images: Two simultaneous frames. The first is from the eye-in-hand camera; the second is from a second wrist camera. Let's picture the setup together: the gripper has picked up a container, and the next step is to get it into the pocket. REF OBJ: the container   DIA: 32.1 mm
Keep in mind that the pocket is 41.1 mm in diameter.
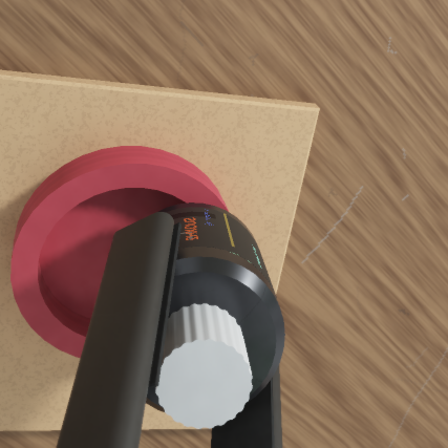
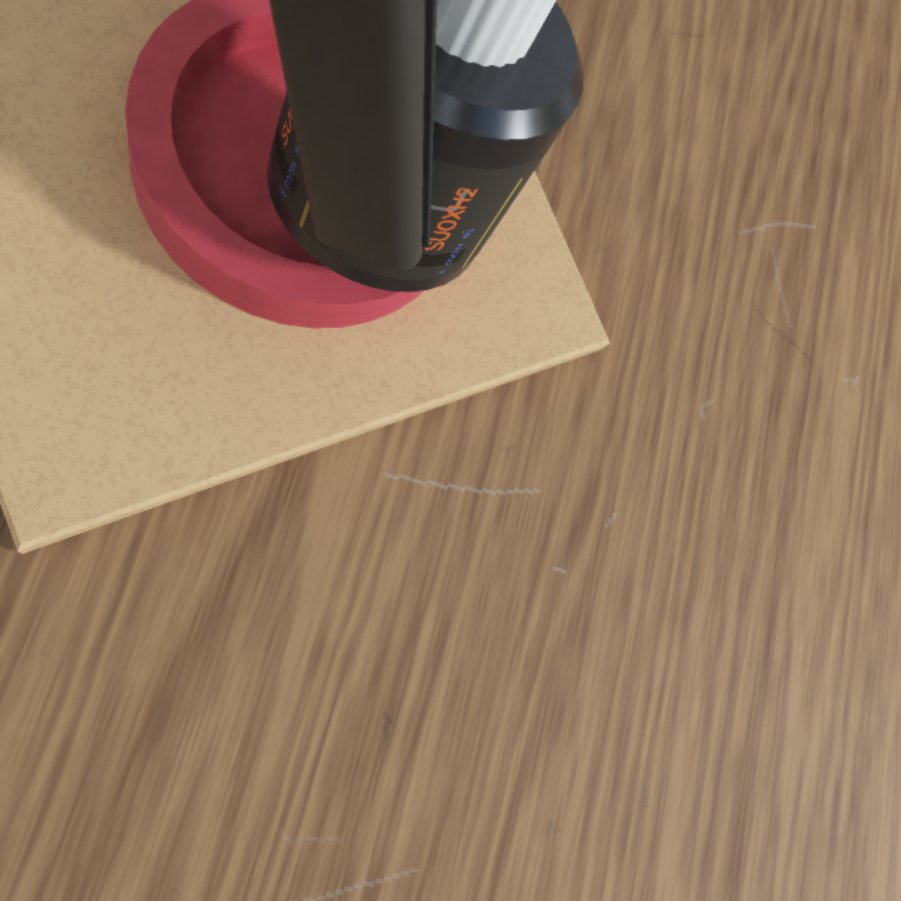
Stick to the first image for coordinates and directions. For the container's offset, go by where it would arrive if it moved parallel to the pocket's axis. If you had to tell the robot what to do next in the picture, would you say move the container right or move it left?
I'd say move it left.
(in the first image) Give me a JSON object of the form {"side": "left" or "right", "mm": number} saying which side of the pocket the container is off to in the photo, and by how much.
{"side": "right", "mm": 14.0}
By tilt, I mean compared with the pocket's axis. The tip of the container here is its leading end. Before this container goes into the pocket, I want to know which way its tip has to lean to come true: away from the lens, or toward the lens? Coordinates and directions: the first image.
Toward the lens
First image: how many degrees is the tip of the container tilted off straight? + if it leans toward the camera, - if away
-11°
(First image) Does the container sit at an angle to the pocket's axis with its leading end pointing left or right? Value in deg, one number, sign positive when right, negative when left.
5
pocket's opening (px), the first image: (128, 267)
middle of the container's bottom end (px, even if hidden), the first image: (191, 266)
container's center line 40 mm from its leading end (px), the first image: (202, 366)
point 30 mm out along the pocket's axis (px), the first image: (143, 358)
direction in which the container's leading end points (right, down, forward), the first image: [-0.06, -0.14, 0.99]
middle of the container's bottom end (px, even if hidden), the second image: (376, 205)
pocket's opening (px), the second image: (317, 136)
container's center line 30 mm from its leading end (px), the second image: (455, 33)
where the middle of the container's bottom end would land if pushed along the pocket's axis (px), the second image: (371, 215)
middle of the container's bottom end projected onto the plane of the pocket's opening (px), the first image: (189, 259)
